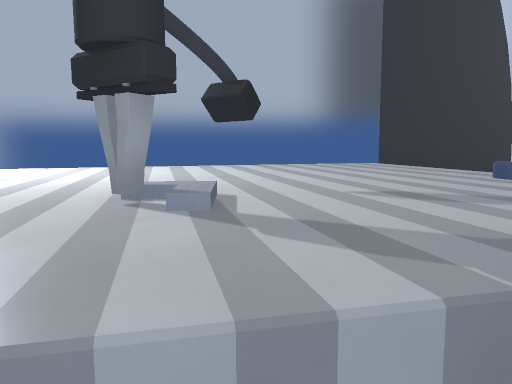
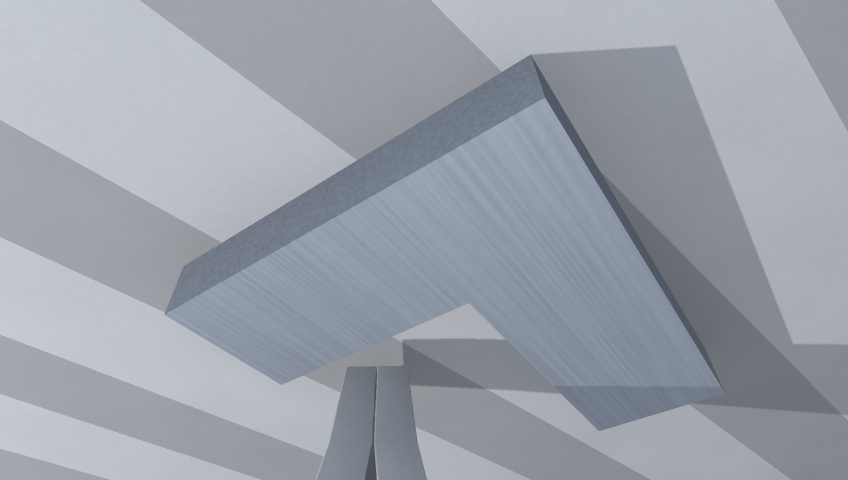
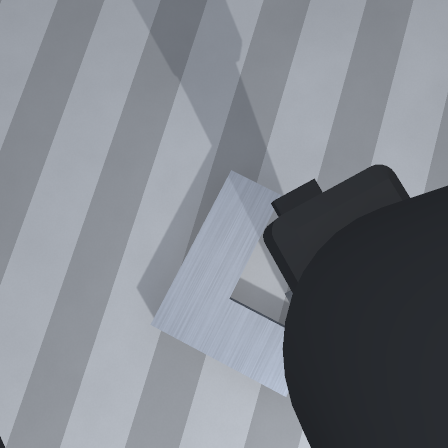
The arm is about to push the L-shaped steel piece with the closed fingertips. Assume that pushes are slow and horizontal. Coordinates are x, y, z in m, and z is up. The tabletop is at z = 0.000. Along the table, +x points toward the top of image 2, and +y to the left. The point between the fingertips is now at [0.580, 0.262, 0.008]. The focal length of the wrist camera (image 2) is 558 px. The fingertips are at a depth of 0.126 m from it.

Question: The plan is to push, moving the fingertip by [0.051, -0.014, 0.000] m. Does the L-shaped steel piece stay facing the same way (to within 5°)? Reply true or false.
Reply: false
